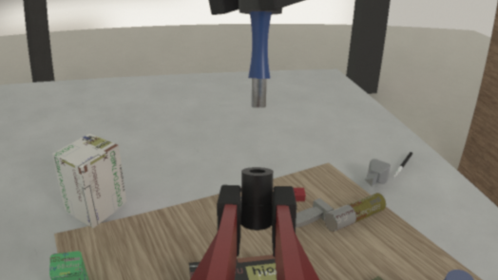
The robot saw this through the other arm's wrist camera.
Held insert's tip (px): (258, 107)
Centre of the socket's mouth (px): (257, 171)
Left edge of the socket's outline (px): (249, 170)
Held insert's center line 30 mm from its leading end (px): (260, 32)
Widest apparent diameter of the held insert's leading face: 15 px
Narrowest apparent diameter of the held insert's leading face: 2 px
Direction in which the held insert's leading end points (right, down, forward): [-0.02, 0.99, 0.12]
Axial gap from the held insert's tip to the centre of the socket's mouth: 26.6 mm
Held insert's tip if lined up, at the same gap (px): (258, 107)
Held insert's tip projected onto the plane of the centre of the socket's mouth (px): (257, 171)
